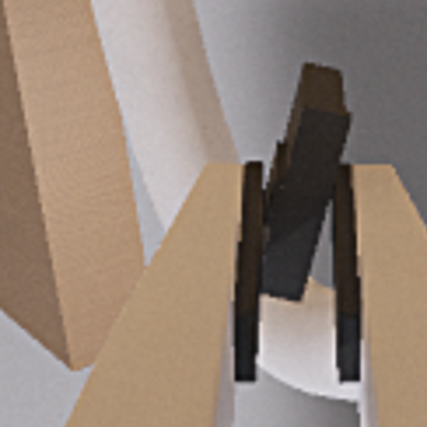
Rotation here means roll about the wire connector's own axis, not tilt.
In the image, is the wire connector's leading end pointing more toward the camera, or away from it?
away
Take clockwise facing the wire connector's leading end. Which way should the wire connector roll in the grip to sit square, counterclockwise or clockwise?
clockwise
